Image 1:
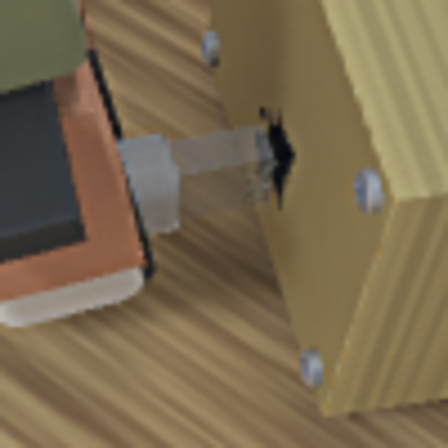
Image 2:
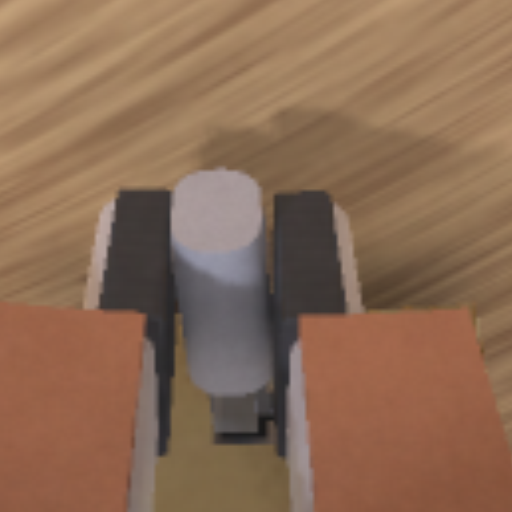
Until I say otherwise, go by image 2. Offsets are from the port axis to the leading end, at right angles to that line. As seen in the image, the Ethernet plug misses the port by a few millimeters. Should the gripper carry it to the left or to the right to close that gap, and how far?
To the right, 1 mm

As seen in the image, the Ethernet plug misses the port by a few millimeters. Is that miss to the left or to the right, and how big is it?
To the left, 1 mm

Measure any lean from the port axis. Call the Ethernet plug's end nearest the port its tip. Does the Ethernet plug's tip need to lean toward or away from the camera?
It needs to lean away from the camera.

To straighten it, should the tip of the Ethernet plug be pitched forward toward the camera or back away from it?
The tip should be pitched back away from the camera.

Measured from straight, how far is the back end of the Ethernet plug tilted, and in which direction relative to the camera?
3°, away from the camera

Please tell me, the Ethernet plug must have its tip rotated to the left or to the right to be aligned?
To the left.
